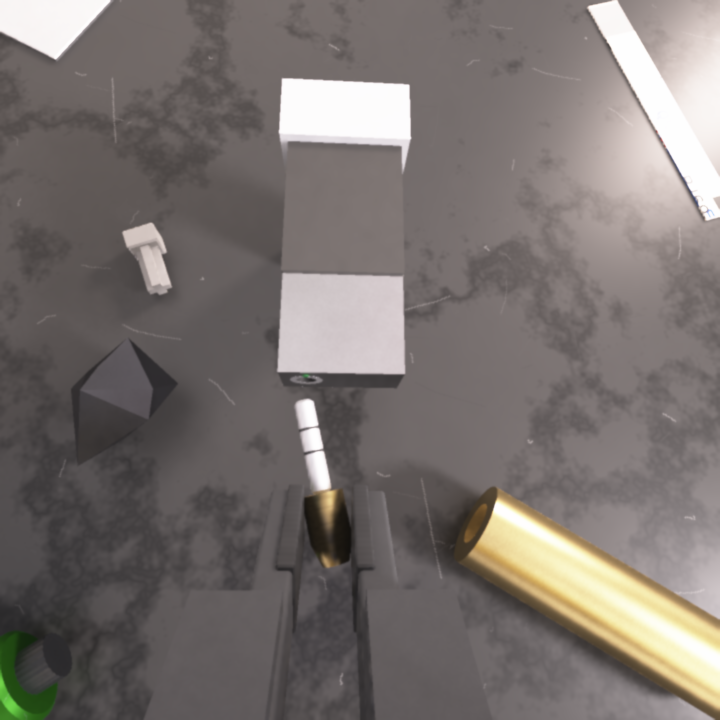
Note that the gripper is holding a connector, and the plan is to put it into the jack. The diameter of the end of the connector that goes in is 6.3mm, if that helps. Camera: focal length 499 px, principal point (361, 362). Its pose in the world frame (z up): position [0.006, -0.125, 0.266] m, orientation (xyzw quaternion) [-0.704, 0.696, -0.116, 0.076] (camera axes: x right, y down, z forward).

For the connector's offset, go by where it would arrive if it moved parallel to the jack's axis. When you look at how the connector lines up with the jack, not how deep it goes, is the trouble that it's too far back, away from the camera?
No
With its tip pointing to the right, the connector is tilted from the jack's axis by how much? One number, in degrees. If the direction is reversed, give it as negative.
-13
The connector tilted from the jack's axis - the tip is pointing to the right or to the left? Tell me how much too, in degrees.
13° left
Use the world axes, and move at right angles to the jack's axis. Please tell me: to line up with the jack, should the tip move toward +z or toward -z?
-z
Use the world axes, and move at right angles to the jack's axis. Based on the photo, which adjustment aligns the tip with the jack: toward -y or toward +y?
-y
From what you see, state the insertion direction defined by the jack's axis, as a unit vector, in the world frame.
[1.00, 0.00, 0.00]
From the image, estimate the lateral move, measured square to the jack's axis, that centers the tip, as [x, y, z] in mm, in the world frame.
[0.0, -0.6, -2.9]
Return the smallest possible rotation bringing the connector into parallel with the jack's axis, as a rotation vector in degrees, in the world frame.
[0, 2, -13]
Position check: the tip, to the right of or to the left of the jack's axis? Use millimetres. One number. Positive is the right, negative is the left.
-0.8
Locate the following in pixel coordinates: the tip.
(303, 400)
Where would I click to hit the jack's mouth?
(306, 379)
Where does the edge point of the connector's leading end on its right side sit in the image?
(309, 399)
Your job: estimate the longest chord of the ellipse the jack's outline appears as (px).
20
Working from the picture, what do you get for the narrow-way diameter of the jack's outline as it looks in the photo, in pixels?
5
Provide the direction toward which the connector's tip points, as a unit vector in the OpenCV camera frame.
[-0.22, -0.95, 0.21]
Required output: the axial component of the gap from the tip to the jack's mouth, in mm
7.8
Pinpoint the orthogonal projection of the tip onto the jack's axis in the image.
(305, 402)
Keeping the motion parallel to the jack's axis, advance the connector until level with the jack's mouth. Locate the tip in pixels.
(304, 377)
